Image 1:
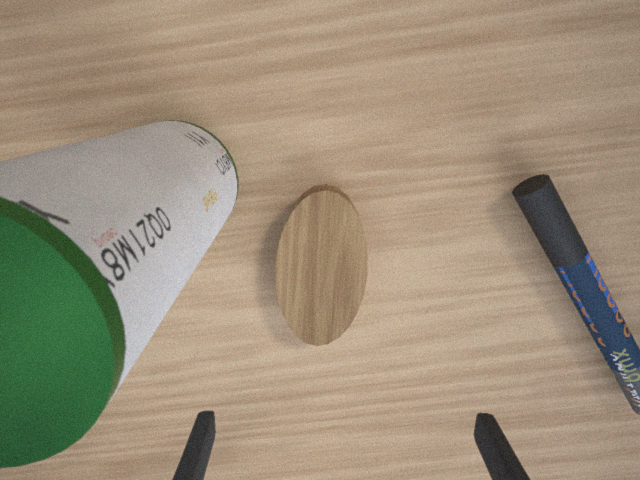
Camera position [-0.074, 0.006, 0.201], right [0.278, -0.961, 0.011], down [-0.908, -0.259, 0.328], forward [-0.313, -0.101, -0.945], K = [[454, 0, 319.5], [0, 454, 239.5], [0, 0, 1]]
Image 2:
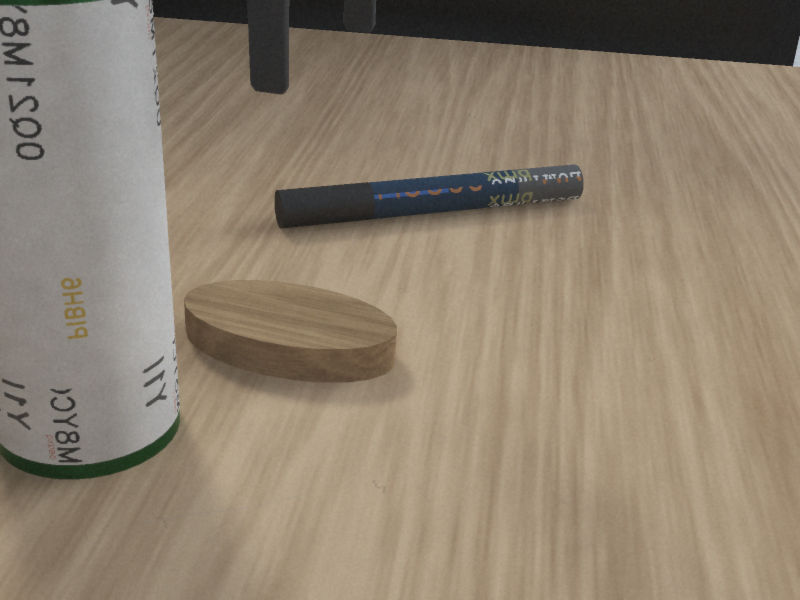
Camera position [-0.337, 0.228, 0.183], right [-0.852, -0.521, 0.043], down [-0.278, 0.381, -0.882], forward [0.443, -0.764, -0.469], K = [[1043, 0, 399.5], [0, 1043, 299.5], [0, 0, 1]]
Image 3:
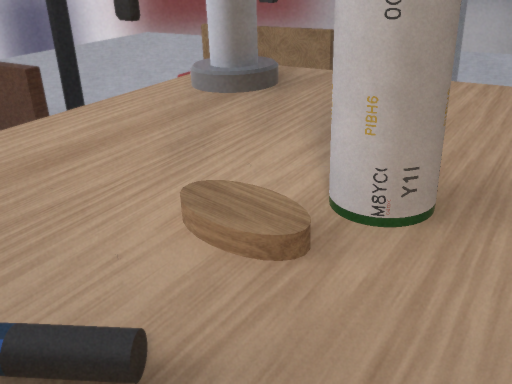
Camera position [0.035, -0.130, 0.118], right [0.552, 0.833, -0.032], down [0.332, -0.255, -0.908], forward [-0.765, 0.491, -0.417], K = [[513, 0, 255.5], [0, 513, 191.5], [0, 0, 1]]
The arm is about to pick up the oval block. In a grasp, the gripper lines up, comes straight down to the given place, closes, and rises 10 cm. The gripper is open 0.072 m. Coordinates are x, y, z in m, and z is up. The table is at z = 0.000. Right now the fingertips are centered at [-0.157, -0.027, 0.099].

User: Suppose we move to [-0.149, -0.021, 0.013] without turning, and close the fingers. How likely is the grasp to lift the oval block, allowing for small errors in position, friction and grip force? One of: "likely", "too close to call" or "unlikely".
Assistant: too close to call
